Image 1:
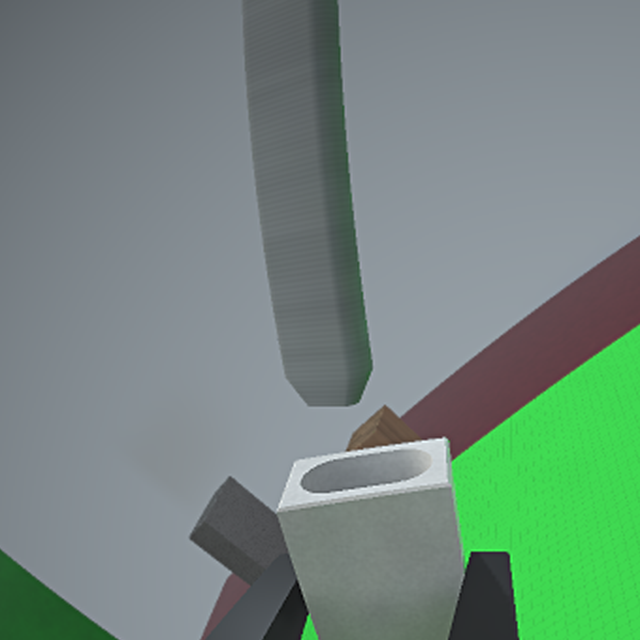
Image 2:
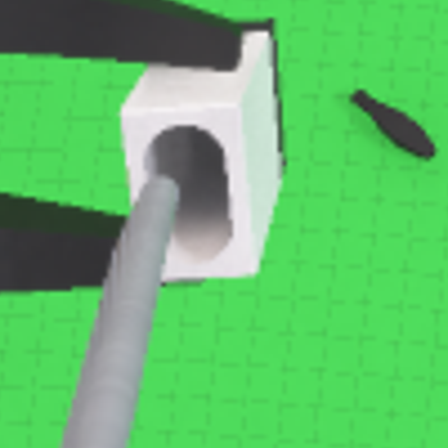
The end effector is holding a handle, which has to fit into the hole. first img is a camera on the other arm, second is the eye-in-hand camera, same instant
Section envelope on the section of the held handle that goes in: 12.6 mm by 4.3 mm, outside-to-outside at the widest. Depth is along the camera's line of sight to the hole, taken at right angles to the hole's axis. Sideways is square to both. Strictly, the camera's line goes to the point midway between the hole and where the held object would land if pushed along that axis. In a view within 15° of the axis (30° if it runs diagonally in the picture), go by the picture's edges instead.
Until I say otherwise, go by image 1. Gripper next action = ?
Tilt the handle's back end 4 degrees to the near side, pivoting on its leading end. Twist it 29 degrees counterclockwise, as seen from its back end. Move the handle 2.4 mm right and 2.5 mm to the far side. Then slide it straight in.
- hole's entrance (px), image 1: [365, 470]
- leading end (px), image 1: [333, 403]
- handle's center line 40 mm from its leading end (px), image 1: [292, 76]
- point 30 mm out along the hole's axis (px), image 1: [327, 245]
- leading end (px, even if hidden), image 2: [148, 214]
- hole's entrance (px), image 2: [188, 195]
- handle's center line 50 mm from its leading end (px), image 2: [100, 412]
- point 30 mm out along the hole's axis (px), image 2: [148, 292]
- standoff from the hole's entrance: 11.1 mm
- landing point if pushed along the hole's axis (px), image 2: [163, 182]
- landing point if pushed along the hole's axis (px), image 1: [349, 482]
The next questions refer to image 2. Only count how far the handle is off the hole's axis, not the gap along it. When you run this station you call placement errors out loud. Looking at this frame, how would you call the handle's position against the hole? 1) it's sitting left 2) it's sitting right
1
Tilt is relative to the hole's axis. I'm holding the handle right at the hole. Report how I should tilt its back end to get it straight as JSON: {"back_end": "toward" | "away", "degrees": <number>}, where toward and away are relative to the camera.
{"back_end": "away", "degrees": 2}
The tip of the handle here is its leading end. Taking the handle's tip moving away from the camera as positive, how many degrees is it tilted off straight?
2°
